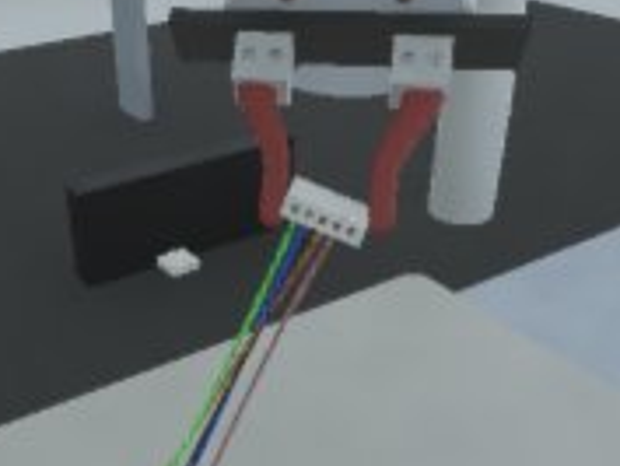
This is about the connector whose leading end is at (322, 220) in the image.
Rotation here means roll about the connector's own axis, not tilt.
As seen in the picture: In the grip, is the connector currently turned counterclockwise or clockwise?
clockwise

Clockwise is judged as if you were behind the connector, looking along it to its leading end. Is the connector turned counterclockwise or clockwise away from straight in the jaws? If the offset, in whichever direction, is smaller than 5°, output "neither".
counterclockwise

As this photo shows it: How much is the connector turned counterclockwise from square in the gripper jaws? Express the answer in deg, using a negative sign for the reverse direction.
-19

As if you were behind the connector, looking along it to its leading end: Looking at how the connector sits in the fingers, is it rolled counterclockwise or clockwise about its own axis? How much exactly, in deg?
19° counterclockwise
